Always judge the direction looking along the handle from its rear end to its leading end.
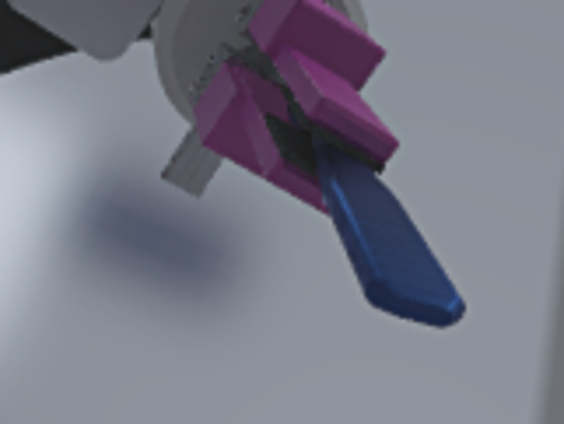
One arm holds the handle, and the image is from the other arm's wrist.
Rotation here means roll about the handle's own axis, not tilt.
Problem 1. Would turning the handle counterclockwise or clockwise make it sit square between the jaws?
Counterclockwise
